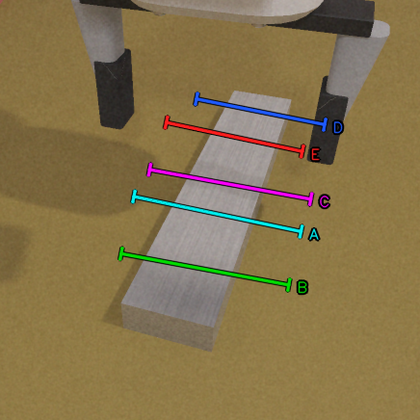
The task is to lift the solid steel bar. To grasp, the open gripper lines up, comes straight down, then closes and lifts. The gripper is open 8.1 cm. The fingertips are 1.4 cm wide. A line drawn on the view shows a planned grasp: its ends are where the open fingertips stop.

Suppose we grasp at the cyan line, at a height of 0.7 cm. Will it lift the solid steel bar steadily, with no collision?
Yes
